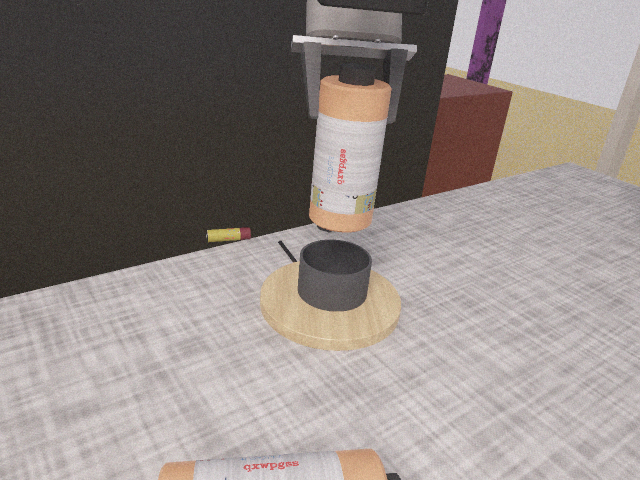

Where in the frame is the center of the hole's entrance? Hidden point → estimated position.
[336, 256]

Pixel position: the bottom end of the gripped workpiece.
[340, 219]

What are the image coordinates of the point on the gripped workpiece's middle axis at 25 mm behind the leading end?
[343, 193]

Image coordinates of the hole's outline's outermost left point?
[302, 253]

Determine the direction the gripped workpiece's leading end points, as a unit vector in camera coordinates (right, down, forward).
[-0.09, 0.88, 0.46]

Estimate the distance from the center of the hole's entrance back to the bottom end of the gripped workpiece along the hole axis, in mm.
43.5 mm

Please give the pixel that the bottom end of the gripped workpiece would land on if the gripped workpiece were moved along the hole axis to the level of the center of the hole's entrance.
[335, 260]

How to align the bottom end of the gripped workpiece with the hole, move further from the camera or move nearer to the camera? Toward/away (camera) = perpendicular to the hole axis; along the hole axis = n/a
further
